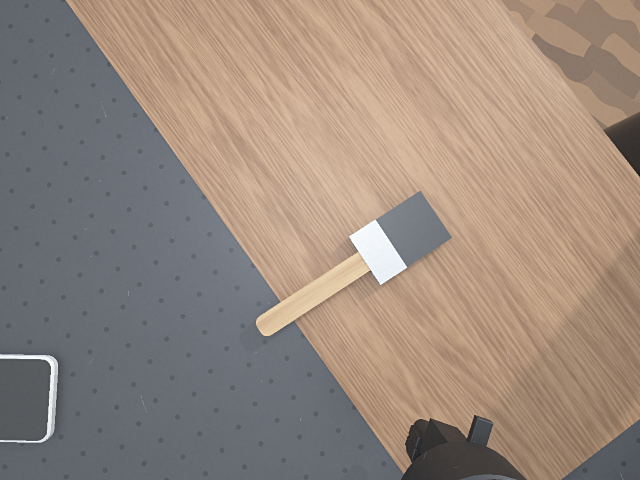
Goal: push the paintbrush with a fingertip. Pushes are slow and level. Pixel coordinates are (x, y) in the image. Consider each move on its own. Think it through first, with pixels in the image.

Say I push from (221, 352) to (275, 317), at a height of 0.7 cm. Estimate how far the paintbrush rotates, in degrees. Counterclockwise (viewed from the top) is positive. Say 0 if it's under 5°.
Center of mass: (365, 259)
Looking along the push, its line passes 0.1 cm left of the center of mass.
That leaves almost no lever to turn it.
Answer: 0

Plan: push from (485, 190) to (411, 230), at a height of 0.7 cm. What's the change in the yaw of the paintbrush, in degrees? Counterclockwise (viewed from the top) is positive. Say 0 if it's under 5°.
Center of mass: (365, 259)
Looking along the push, its line passes 0.3 cm right of the center of mass.
That leaves almost no lever to turn it.
Answer: 0

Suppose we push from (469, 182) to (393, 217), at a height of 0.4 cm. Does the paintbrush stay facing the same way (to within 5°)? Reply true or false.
Center of mass: (365, 259)
Looking along the push, its line passes 2.2 cm right of the center of mass.
Pushing on the right turns it counterclockwise.
Answer: false

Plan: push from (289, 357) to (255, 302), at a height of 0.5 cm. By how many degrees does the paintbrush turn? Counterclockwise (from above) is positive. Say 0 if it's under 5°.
Center of mass: (365, 259)
Looking along the push, its line passes 9.6 cm left of the center of mass.
Pushing on the left turns it clockwise.
Answer: -19

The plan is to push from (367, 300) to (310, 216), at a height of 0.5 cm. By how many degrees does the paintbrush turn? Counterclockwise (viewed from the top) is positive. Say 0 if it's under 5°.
Center of mass: (365, 259)
Looking along the push, its line passes 1.7 cm left of the center of mass.
Pushing on the left turns it clockwise.
Answer: -50

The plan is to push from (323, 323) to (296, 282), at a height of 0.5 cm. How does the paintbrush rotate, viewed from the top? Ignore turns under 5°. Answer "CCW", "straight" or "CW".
Center of mass: (365, 259)
Looking along the push, its line passes 5.9 cm left of the center of mass.
Pushing on the left turns it clockwise.
Answer: CW
